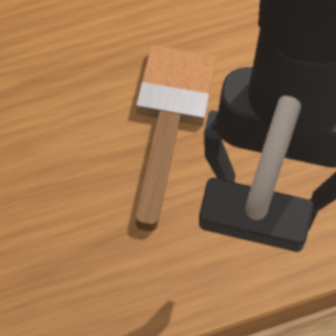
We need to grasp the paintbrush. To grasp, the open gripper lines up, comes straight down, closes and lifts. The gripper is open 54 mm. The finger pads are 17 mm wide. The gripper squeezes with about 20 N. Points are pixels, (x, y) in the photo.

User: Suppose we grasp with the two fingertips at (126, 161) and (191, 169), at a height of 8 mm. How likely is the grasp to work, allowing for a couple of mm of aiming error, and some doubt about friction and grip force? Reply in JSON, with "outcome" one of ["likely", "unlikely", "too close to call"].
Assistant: {"outcome": "likely"}
